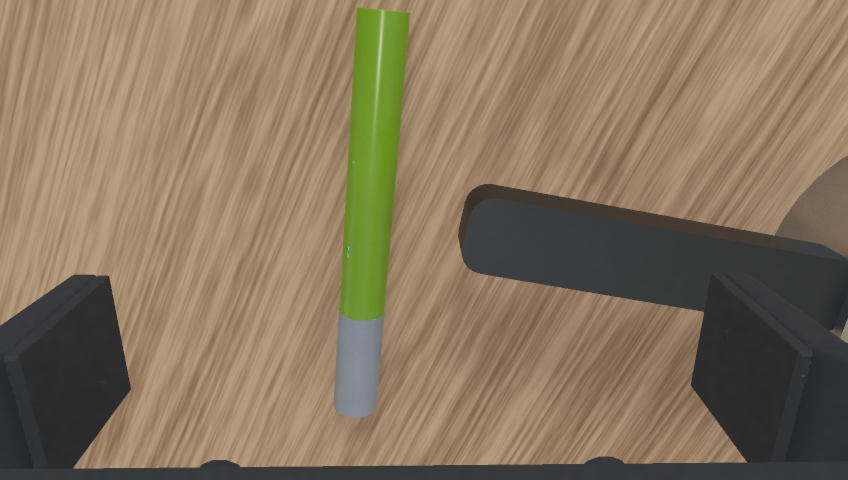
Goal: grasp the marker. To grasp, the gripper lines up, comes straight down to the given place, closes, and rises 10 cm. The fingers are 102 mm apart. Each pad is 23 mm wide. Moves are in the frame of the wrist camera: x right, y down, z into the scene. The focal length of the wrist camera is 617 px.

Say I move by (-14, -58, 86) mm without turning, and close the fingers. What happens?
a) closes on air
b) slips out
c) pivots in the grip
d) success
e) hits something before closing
d

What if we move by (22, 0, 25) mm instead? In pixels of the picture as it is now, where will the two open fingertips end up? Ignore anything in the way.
(283, 315) and (749, 313)

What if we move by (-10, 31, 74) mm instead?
(212, 398) and (556, 396)

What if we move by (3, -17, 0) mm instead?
(139, 239) and (717, 237)

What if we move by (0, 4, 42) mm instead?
(206, 322) and (623, 320)
